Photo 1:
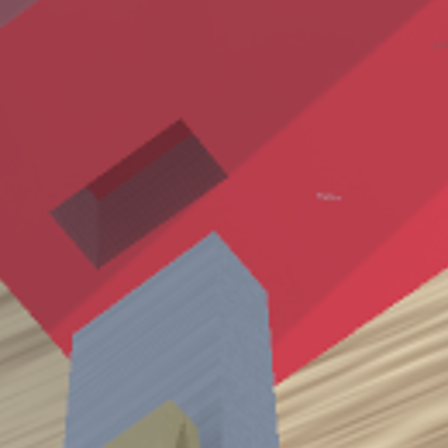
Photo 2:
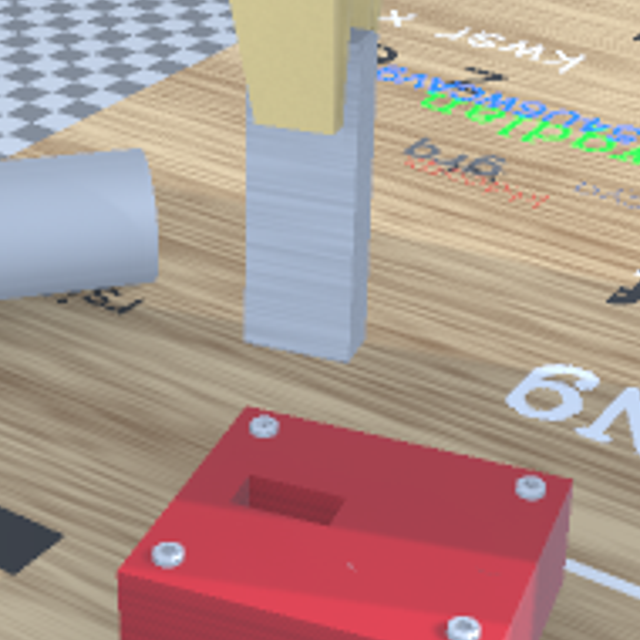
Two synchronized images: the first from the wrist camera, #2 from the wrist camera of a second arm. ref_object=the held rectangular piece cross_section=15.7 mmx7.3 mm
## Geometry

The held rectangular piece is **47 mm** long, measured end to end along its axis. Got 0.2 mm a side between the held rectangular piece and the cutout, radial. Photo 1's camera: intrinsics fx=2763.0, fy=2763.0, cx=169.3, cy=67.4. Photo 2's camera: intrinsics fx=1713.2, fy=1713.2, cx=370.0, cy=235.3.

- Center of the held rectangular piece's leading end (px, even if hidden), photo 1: [169, 310]
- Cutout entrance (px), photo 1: [138, 194]
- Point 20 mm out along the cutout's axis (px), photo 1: [139, 281]
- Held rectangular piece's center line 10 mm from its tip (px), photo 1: [169, 358]
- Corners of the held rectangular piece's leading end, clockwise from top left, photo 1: [84, 332], [213, 238], [255, 287], [126, 381]
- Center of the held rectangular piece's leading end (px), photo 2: [305, 344]
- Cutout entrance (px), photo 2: [288, 500]
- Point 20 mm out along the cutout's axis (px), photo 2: [288, 388]
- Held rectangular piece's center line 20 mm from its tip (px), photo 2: [308, 218]
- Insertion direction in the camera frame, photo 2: [-0.03, 0.89, 0.46]
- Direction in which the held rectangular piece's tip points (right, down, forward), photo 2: [-0.04, 0.90, 0.44]
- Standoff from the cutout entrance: 28.6 mm
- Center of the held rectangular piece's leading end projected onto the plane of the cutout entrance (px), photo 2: [303, 506]
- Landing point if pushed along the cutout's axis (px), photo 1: [164, 183]
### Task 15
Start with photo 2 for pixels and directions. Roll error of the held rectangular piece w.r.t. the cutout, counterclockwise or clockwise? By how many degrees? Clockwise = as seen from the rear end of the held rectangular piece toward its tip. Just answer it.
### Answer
1.3 deg counterclockwise
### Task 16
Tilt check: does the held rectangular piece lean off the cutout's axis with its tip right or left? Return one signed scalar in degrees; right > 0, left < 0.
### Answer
-0.7
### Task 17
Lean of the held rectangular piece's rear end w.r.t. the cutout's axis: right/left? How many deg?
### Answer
0.7 deg right
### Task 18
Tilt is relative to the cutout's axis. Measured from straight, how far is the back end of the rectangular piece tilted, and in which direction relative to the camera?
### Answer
1.5°, away from the camera
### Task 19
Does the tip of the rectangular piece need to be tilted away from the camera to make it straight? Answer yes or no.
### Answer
yes
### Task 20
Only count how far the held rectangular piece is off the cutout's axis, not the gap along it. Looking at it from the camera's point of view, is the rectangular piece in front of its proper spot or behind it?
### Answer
front
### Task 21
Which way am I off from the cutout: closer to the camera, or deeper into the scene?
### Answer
Closer to the camera.
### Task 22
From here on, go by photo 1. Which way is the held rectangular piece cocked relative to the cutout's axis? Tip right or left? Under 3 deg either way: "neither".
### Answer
neither
